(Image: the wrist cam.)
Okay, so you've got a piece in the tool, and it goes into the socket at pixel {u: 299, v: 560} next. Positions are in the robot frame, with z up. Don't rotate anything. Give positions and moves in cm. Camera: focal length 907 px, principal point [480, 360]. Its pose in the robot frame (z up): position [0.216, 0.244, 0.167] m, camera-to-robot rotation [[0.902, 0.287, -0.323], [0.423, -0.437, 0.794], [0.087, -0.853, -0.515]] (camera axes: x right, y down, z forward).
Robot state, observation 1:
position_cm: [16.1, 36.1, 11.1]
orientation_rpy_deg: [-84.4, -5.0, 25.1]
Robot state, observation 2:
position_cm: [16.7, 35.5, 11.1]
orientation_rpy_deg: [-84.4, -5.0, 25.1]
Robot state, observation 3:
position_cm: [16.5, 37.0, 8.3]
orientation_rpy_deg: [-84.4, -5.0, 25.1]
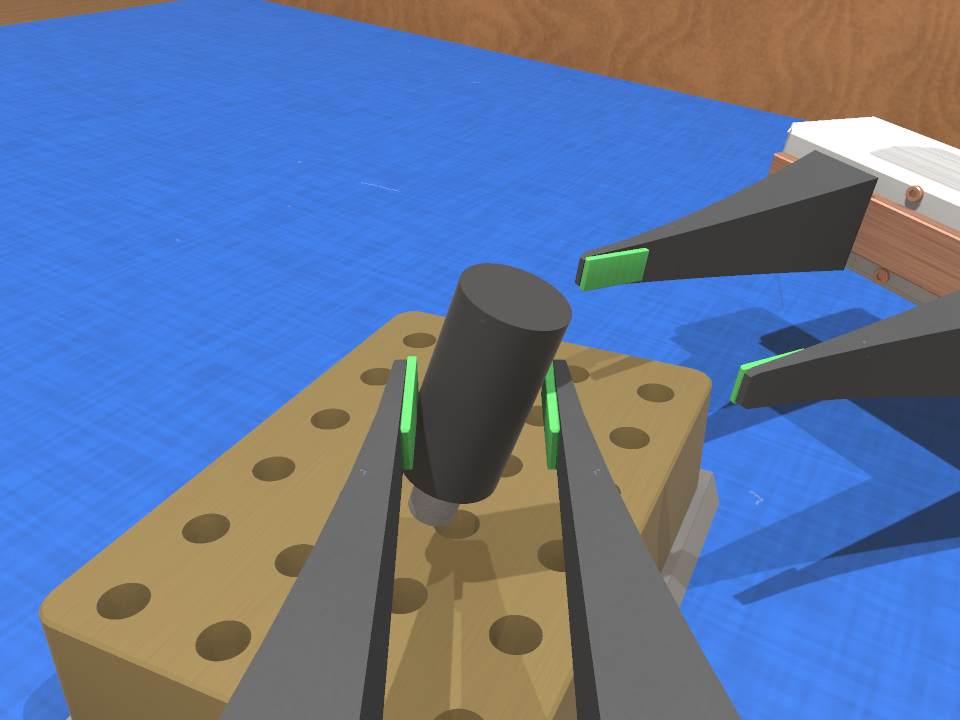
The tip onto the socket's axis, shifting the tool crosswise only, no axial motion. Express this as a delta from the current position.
[-2.4, -1.0, -0.2]
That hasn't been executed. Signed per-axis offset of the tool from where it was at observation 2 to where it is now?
[-0.2, 1.5, -2.8]
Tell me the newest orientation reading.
[-84.4, -5.0, 25.1]
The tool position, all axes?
[16.5, 37.0, 8.3]
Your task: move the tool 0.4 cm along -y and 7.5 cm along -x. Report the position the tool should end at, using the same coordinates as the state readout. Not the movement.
[9.0, 36.6, 8.3]
